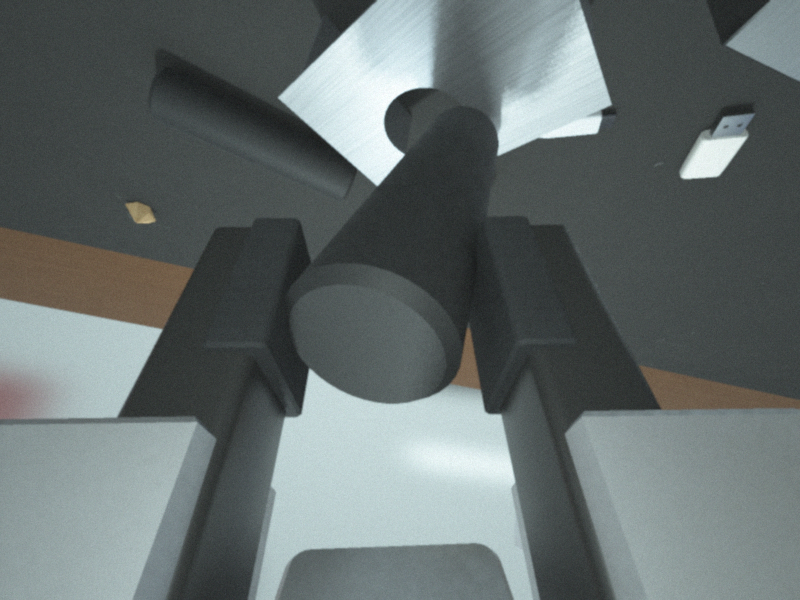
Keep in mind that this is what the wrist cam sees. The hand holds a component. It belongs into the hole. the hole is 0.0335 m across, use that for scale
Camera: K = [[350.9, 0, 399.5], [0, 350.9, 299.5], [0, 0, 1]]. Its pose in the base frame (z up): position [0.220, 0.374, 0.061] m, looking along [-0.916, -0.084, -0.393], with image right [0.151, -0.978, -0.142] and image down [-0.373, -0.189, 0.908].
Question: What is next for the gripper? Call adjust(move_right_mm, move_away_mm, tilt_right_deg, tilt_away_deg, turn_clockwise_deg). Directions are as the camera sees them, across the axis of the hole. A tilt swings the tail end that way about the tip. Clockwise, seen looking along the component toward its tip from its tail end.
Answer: adjust(-14.8, -1.8, 8, 27, 0)

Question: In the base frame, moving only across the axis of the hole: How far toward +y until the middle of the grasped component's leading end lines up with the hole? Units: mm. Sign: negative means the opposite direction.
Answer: 15

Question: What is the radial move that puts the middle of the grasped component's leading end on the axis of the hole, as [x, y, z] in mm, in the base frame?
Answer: [-0.6, 14.9, 0.0]

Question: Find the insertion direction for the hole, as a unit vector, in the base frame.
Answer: [0.00, 0.00, -1.00]

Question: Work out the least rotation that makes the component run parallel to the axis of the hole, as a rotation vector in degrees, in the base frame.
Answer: [12, -25, 0]

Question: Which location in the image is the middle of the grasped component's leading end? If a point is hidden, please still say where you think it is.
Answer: [461, 146]

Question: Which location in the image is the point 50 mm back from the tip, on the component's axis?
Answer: [438, 194]

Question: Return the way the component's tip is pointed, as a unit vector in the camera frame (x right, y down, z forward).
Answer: [0.26, -0.60, 0.75]

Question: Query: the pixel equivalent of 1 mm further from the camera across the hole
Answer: 2.2

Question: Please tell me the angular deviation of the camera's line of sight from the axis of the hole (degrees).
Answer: 40.5 degrees

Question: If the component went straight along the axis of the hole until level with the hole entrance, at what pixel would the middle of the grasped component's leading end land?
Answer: [462, 135]

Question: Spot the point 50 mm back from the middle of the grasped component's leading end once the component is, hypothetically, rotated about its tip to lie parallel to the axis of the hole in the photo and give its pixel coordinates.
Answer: [450, 256]
